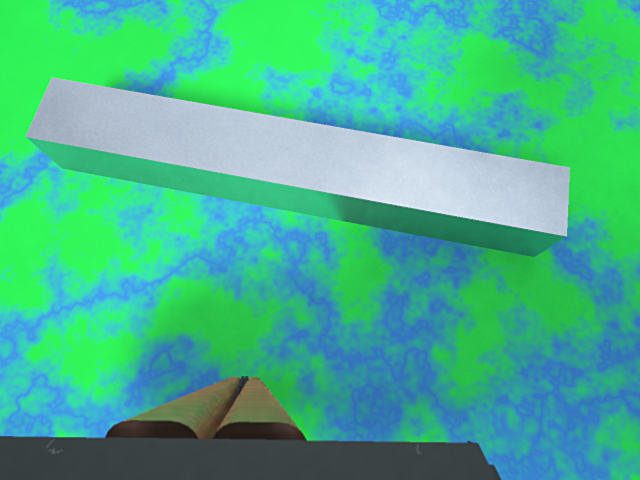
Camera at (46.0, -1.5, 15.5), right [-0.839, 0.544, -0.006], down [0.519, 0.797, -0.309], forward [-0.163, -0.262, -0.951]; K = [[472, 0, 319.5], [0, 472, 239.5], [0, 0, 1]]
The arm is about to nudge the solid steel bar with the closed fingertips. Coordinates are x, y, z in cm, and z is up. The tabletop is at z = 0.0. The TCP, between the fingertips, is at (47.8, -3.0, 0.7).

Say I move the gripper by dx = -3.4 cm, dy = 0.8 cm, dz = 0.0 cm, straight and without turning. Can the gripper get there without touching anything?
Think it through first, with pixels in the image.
Path of the gripper's tip: (245, 385) to (353, 344)
Height above the table: 0.7 cm to 0.7 cm
Nothing is in the way.
Answer: Yes.

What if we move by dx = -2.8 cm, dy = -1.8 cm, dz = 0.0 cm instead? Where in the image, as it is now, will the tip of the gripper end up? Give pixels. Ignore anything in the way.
(292, 286)

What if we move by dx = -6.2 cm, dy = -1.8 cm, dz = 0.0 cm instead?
(377, 231)

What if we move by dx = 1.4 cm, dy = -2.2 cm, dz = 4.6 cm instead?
(108, 330)
